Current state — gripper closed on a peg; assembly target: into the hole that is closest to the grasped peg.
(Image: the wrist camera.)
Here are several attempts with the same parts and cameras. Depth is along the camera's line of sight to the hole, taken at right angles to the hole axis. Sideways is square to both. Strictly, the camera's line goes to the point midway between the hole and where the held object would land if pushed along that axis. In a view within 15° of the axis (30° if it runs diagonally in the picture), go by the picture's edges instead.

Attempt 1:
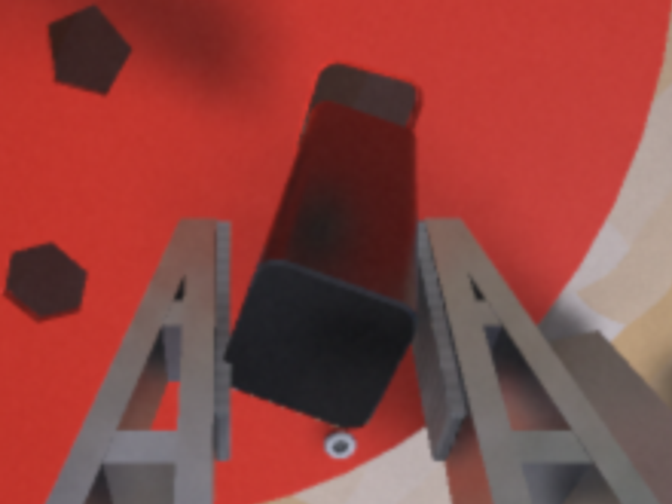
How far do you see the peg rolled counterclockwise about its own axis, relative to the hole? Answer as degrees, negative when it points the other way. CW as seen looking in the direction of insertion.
-2
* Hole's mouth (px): x=357, y=124
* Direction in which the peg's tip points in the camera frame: [0.19, -0.50, 0.84]
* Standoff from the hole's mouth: 19.0 mm

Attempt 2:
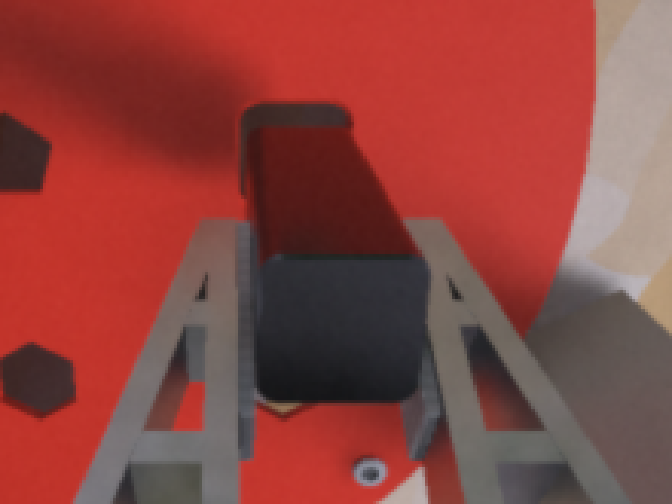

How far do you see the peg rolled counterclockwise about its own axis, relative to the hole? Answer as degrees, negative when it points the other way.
0
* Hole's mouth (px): x=293, y=158
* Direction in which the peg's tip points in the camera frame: [0.00, -0.43, 0.90]
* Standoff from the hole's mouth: 11.9 mm

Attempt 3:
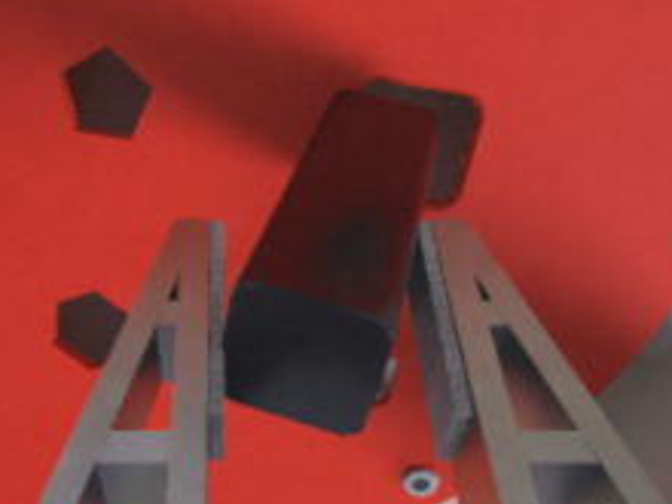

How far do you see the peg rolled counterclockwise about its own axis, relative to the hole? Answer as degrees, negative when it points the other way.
-2
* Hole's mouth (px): x=409, y=146
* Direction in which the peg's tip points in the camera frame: [0.29, -0.56, 0.77]
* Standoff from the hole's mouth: 3.5 mm
